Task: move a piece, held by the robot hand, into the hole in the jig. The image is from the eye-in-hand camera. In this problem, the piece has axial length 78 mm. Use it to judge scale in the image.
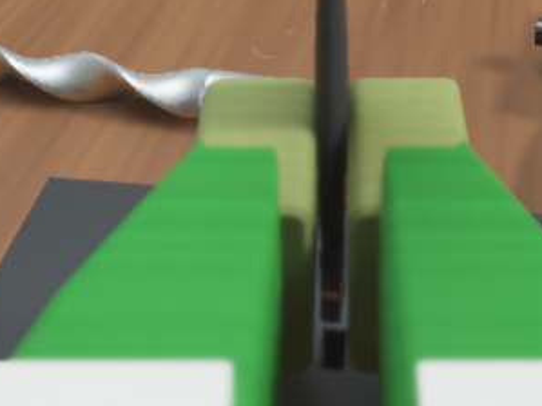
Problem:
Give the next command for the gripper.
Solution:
It's lined up and straight, so push it straight in.
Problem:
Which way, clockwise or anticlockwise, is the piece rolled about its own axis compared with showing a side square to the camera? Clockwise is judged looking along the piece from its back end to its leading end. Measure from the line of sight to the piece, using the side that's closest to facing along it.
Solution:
Clockwise
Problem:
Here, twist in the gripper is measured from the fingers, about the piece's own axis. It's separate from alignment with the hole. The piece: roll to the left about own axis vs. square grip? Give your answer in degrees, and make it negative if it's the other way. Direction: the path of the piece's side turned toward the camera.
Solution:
6
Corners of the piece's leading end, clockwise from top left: [327, 295], [342, 296], [339, 324], [322, 322]
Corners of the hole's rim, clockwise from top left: [323, 327], [347, 329], [342, 369], [316, 367]
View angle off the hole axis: 43°
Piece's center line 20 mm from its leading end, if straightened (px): [332, 128]
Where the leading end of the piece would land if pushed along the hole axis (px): [333, 346]
